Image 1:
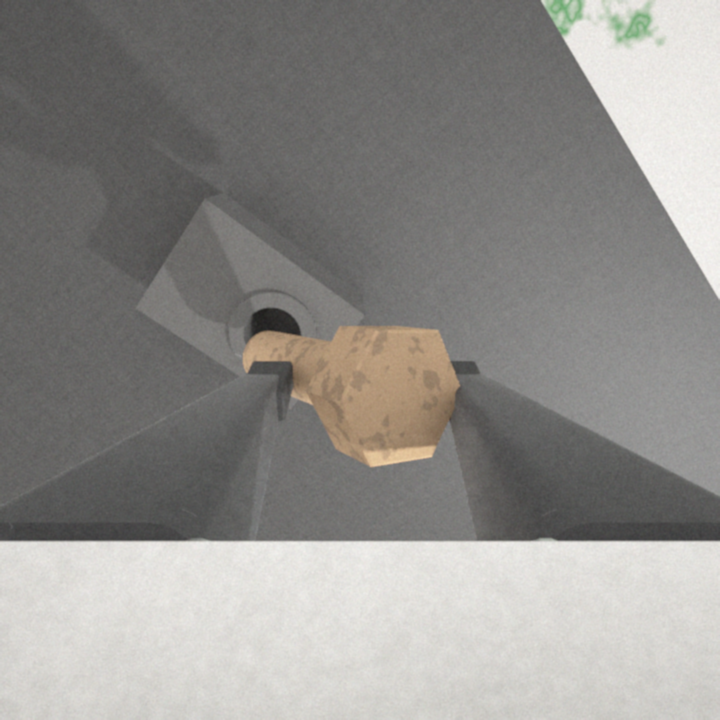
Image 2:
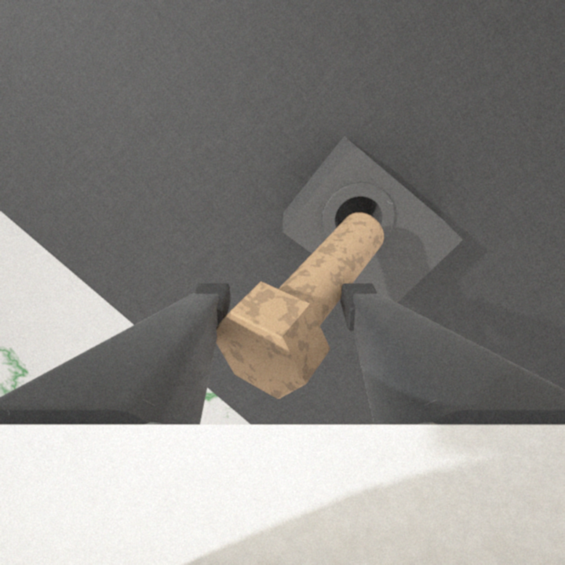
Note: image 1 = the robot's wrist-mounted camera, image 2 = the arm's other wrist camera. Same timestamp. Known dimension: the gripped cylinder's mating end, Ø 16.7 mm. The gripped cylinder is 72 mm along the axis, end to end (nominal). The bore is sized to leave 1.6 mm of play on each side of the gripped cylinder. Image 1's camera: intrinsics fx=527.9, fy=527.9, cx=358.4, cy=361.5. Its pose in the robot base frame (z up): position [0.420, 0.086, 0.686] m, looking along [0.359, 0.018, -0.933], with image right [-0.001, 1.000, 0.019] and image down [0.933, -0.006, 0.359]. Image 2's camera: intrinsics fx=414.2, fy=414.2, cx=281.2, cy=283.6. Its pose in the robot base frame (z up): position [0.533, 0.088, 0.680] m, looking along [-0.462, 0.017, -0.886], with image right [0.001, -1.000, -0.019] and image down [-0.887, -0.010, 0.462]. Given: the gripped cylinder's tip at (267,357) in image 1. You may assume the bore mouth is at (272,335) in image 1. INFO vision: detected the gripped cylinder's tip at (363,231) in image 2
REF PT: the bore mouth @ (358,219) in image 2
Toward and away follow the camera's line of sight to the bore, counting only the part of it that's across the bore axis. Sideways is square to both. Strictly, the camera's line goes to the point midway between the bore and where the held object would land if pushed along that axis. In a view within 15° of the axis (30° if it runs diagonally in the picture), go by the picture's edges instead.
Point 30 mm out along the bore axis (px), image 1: (258,367)
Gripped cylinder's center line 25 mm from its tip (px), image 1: (302,367)
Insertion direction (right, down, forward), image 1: [-0.02, -0.36, 0.93]
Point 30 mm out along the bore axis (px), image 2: (370,246)
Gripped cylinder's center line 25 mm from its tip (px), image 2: (334,266)
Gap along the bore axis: 18.1 mm
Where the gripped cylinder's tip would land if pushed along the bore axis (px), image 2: (357,216)
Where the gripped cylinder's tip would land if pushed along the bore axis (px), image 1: (274,339)
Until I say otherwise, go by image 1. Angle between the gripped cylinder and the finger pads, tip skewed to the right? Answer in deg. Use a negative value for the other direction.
-32
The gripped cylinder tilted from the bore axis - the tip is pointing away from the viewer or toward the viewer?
Away
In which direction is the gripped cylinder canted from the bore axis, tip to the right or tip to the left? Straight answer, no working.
Left
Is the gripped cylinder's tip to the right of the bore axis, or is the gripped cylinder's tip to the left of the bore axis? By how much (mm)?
1.2 mm right
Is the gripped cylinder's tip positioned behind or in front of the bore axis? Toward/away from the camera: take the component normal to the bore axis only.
Behind
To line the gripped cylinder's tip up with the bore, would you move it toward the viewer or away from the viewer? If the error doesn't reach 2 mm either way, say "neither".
neither
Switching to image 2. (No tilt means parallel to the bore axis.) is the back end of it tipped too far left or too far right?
left
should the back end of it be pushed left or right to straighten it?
right
